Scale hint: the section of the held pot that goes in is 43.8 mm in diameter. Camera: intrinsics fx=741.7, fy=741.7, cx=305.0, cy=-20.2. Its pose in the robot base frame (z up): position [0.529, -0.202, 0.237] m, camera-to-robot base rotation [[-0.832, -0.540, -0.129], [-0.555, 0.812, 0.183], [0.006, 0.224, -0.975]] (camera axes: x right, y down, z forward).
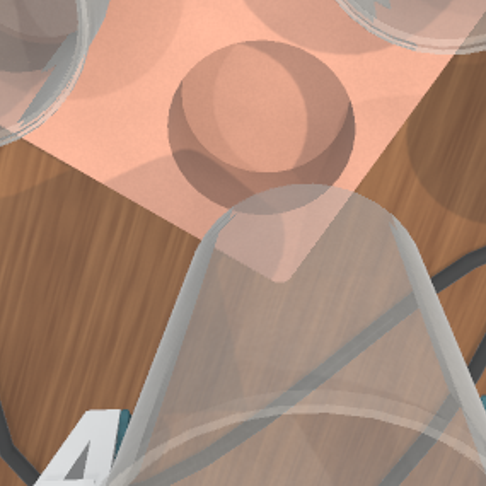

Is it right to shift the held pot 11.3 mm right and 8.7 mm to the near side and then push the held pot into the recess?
No. That move goes the wrong way. Shift the held pot 11.3 mm left and 8.7 mm to the near side. Then guide it straight in.
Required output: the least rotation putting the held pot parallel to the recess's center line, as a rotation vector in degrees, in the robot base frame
[0, 0, 0]
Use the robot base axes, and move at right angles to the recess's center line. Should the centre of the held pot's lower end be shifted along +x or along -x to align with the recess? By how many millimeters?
14.2 mm +x
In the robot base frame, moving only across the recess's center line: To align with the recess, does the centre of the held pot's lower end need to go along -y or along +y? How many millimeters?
1.8 mm -y
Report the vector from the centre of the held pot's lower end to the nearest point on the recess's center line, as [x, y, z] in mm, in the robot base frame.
[14.2, -1.8, 0.0]
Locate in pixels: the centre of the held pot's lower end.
[307, 292]
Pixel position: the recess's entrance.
[261, 130]
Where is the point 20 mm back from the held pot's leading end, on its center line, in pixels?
[308, 373]
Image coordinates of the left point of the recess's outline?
[167, 125]
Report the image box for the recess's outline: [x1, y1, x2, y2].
[168, 40, 355, 214]
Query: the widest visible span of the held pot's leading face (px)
239
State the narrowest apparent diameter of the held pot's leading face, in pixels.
209
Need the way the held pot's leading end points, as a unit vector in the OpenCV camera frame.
[-0.01, -0.22, 0.97]
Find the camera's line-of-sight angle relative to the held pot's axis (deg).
35.8
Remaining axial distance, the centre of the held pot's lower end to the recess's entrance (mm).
50.2 mm
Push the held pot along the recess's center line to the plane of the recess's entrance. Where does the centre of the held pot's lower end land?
[305, 164]
